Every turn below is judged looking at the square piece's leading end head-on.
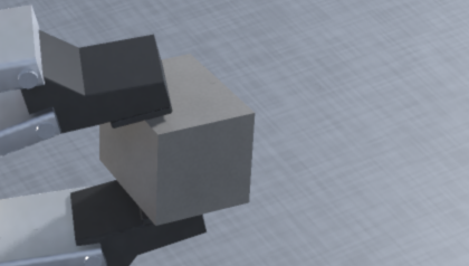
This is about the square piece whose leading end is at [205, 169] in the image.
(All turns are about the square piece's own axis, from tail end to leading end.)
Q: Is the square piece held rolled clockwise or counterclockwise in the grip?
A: clockwise
